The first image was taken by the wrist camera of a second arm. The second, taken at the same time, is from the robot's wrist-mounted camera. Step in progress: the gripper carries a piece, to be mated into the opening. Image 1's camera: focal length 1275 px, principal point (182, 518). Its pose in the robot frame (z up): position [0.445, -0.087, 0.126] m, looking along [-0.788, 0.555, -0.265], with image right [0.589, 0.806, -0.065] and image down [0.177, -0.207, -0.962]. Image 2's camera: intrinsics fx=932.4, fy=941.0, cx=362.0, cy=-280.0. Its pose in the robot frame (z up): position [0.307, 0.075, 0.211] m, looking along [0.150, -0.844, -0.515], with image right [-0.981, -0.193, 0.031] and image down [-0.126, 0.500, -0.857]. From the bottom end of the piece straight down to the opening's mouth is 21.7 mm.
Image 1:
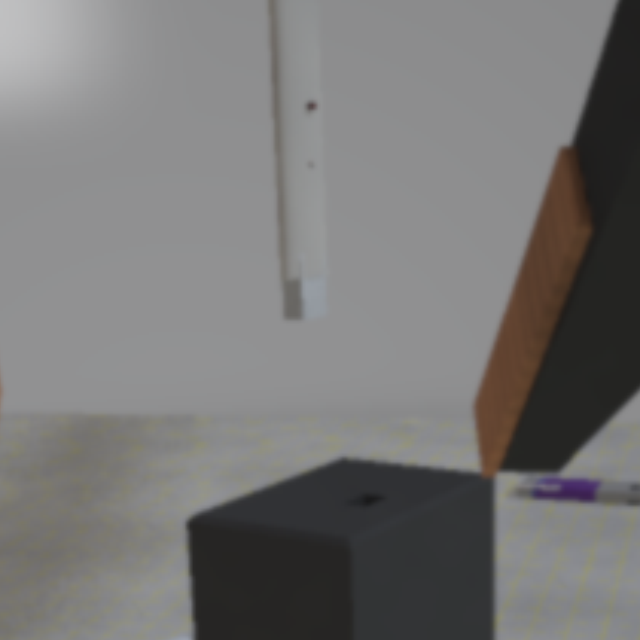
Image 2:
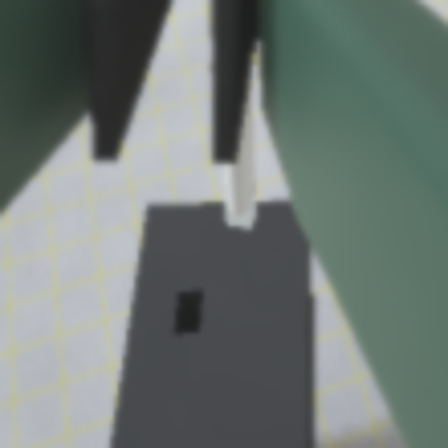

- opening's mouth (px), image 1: (364, 500)
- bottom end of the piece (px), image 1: (305, 317)
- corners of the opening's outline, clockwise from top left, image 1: (341, 503), (364, 494), (387, 497), (365, 507)
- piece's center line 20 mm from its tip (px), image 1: (298, 143)
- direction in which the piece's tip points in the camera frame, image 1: [0.06, 0.96, 0.26]
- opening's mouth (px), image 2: (188, 311)
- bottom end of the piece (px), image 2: (242, 207)
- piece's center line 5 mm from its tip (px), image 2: (240, 181)
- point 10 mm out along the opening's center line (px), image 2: (183, 267)
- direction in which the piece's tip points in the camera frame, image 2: [-0.03, 0.86, 0.51]
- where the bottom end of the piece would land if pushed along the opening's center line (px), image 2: (248, 309)
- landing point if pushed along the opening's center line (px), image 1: (312, 493)
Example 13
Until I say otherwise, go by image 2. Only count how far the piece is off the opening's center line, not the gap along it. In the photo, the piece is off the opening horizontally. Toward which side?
The right side
